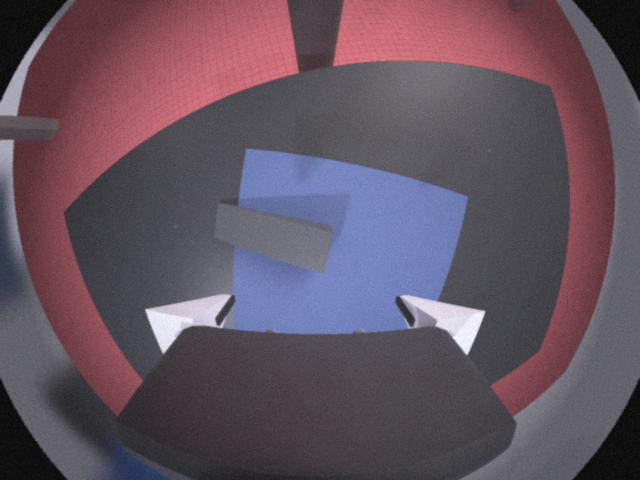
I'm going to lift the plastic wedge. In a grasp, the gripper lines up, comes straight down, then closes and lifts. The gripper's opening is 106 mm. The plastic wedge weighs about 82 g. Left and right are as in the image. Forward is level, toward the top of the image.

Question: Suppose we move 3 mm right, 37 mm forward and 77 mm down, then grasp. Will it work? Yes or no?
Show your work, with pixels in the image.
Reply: Open fingertips: [261, 222] and [374, 223]
Their height above the table: 15 mm
Way in: a finger hits the plastic wedge at [260, 225].
Answer: No

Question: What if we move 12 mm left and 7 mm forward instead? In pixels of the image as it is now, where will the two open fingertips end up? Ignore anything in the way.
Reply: [217, 287] and [379, 290]

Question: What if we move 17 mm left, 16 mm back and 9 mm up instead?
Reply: [212, 322] and [371, 328]
